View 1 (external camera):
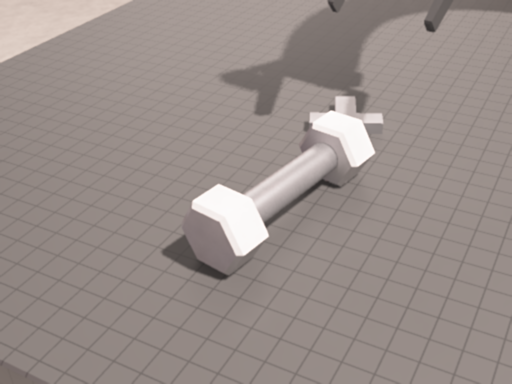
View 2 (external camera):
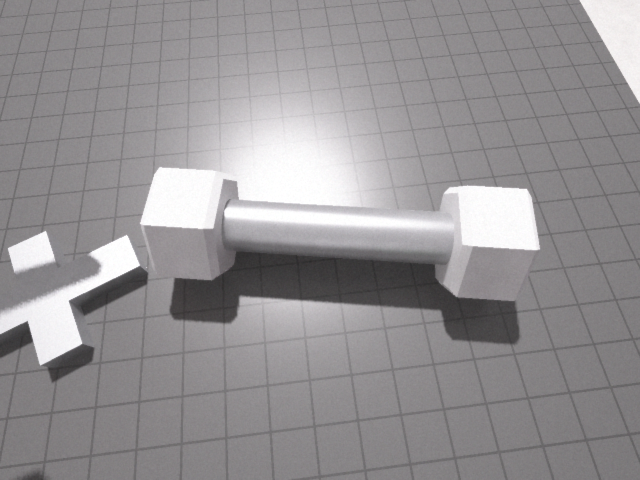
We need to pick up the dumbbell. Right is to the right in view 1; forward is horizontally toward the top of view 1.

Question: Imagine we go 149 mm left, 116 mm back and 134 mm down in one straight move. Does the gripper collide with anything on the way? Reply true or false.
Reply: true
